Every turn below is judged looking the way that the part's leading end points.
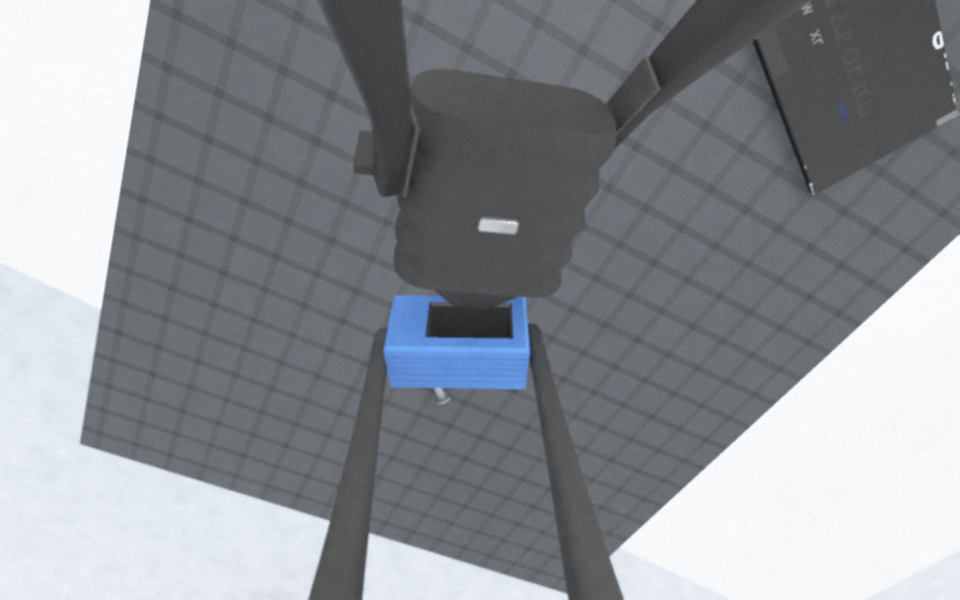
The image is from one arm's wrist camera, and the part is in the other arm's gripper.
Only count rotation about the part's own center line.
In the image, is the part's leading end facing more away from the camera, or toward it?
away
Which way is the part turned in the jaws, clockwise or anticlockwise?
clockwise
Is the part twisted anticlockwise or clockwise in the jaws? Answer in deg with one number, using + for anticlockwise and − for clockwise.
-18
